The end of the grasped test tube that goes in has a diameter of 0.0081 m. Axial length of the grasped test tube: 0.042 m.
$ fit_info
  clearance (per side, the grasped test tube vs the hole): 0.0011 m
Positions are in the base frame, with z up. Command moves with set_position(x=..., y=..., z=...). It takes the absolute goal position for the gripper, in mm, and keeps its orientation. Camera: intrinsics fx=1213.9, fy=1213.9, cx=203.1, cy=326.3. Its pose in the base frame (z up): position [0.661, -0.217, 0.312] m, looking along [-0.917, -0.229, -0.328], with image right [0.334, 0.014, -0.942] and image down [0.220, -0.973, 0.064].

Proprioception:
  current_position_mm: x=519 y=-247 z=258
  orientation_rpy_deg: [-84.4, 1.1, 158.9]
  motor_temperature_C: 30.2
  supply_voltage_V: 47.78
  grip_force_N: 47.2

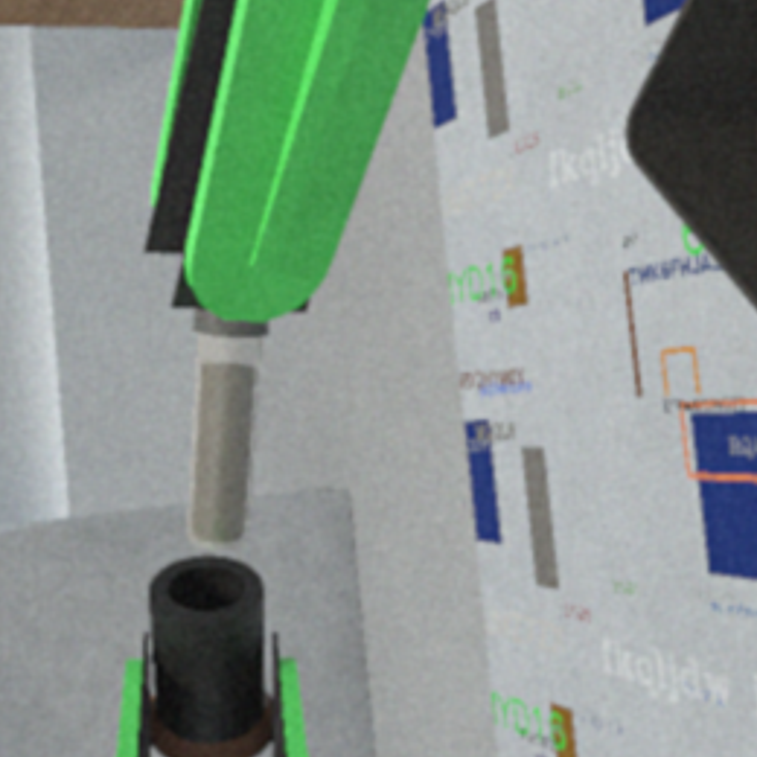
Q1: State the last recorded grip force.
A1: 47.2 N

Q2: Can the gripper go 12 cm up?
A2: set_position(x=519, y=-247, z=378)
